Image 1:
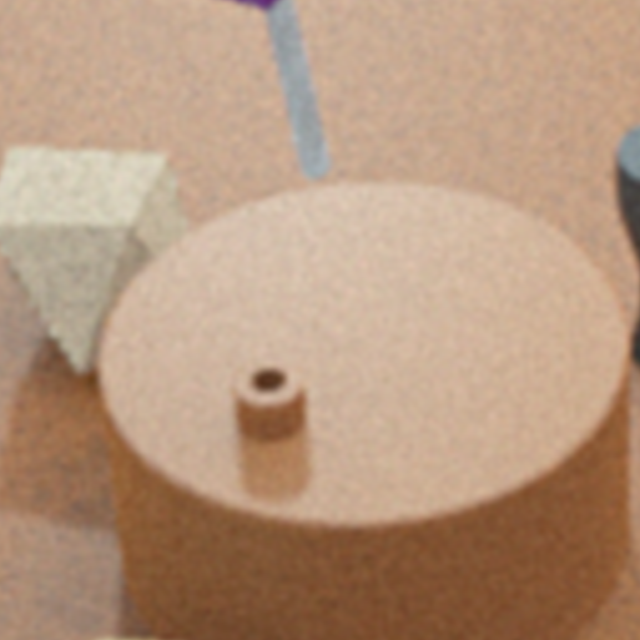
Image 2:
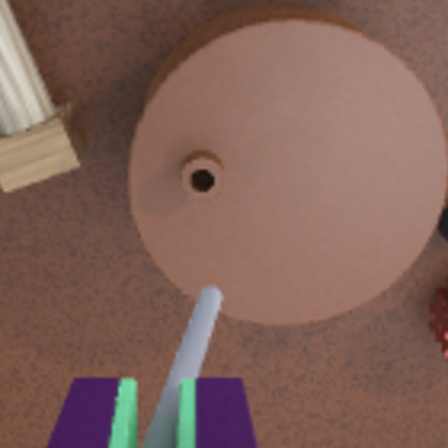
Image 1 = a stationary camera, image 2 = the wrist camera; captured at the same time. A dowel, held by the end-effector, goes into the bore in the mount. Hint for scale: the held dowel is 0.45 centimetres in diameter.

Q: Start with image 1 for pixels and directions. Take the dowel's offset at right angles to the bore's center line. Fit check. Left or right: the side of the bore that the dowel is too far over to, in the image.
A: Right
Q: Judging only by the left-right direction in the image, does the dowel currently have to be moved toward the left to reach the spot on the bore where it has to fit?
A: Yes
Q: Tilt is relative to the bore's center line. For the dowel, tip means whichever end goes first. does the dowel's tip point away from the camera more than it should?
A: yes
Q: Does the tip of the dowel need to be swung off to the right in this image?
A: No.
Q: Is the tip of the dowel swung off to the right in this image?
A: Yes.
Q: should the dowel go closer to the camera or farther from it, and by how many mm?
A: farther from the camera, 3.8 mm
